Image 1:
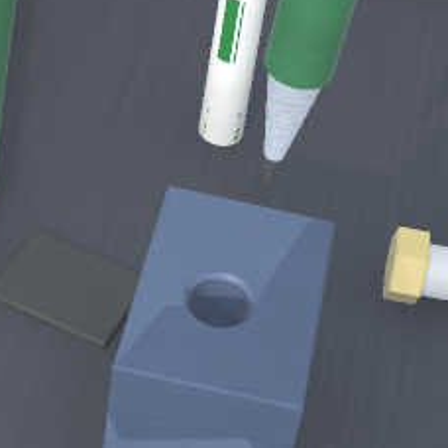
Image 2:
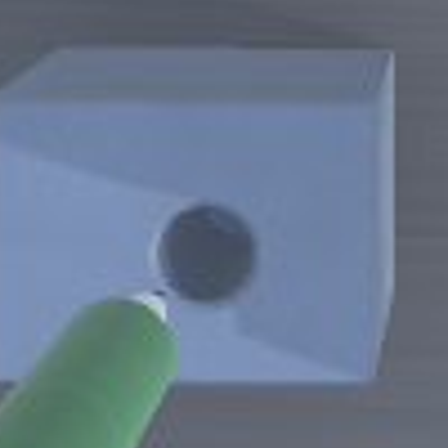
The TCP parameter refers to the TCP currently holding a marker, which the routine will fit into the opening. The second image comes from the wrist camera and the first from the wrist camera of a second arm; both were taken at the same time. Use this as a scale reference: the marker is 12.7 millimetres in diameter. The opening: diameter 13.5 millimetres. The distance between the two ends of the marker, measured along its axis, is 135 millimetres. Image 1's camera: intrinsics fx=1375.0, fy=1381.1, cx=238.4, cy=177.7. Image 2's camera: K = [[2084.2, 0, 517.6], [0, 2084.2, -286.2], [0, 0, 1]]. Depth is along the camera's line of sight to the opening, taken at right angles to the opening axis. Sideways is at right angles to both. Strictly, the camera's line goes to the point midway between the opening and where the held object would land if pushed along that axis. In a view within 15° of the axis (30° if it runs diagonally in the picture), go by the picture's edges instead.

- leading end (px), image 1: (266, 181)
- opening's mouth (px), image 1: (219, 299)
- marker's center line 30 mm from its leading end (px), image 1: (298, 65)
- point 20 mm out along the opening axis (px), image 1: (232, 234)
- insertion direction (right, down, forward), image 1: [-0.13, 0.71, 0.69]
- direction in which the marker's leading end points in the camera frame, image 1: [-0.18, 0.68, 0.71]
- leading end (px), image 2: (158, 295)
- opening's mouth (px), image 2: (204, 256)
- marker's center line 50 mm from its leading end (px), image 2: (80, 409)
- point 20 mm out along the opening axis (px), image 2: (180, 295)
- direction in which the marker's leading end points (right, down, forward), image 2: [-0.02, 0.06, 1.00]
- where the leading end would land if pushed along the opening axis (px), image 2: (204, 223)
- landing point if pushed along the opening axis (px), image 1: (241, 304)
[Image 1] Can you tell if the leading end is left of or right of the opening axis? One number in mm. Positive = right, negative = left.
+4.6
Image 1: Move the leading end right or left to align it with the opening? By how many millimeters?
left, 4.6 mm
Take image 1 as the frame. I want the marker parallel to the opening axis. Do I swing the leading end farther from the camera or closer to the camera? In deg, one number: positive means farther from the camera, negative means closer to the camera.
-1
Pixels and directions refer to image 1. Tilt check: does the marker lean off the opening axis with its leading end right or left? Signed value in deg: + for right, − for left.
-3
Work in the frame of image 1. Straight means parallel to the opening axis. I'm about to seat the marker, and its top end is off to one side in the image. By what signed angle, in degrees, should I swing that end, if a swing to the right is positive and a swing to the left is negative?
-3°
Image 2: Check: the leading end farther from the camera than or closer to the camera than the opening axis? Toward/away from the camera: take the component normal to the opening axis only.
closer
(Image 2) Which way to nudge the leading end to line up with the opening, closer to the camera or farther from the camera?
farther
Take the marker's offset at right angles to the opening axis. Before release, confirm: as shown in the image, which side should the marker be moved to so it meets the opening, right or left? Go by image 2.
Right
